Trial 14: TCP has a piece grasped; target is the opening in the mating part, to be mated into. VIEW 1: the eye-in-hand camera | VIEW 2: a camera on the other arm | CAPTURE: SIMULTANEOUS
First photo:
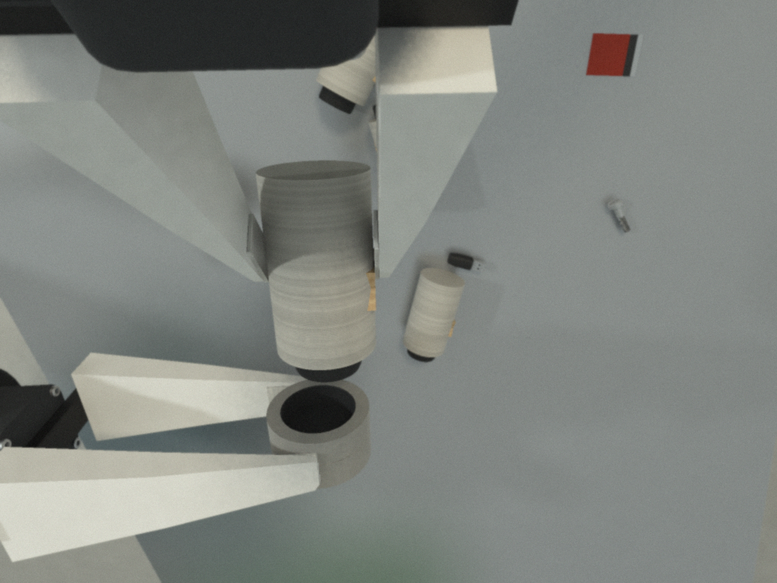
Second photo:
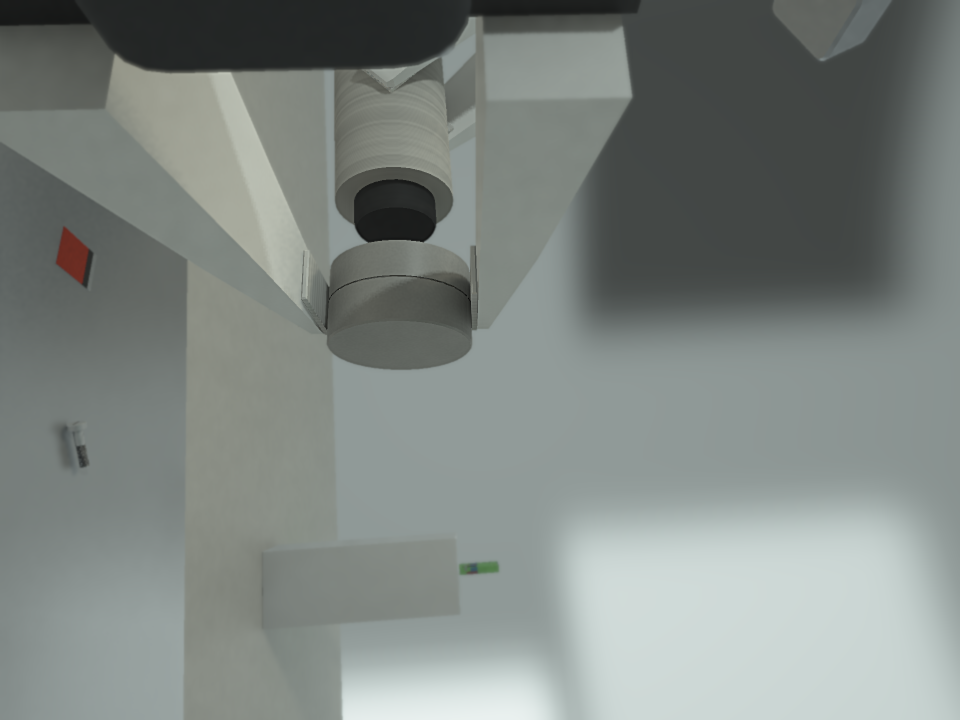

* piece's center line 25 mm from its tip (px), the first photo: (324, 309)
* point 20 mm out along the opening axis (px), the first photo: (314, 368)

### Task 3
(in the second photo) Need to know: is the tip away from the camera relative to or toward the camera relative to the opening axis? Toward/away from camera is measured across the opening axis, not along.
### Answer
away

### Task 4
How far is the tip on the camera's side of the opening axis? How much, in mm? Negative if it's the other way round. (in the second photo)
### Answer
-5.8
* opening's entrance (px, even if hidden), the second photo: (400, 275)
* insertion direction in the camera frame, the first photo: [0.02, 0.90, 0.44]

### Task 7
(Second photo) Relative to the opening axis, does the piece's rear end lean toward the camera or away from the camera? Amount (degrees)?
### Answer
0°
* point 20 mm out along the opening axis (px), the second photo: (401, 219)
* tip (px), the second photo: (396, 229)
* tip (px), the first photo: (328, 364)
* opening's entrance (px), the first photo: (318, 407)
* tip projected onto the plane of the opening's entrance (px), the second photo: (395, 283)
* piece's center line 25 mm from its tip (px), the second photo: (393, 165)
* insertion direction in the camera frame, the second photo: [0.04, 0.94, -0.33]

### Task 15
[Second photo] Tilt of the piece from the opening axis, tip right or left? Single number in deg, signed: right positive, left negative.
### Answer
3
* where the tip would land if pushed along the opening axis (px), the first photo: (331, 403)
